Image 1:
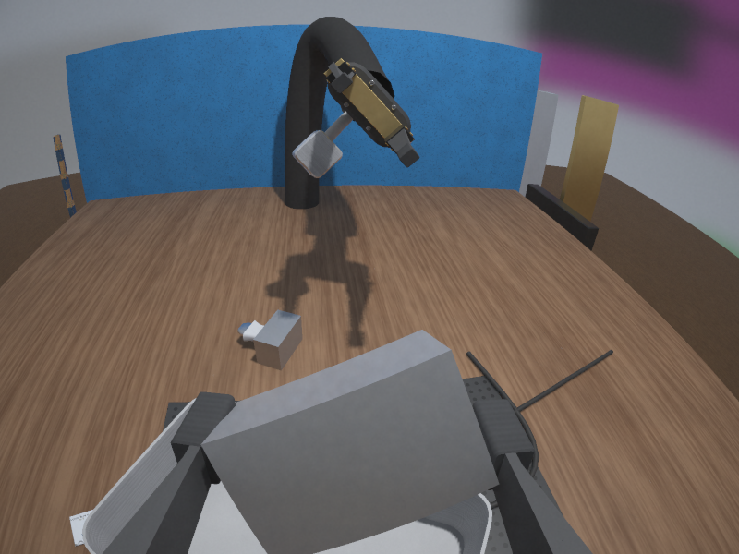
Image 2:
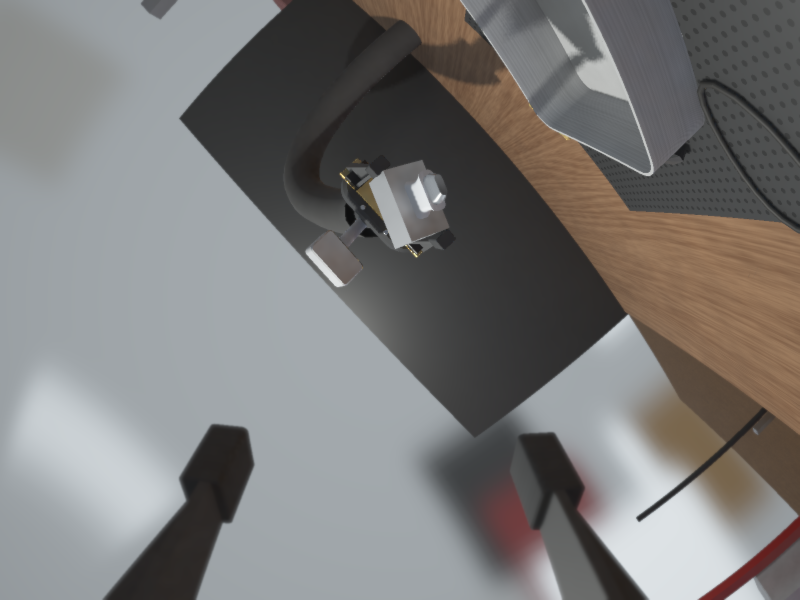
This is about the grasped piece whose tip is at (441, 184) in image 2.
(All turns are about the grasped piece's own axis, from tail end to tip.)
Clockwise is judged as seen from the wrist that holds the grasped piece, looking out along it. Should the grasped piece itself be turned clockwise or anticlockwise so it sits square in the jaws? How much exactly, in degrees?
clockwise, 24°
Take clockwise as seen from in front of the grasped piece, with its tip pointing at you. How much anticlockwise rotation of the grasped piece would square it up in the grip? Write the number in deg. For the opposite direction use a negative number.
24
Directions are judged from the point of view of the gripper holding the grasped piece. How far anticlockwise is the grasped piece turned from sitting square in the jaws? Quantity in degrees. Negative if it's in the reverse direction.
24
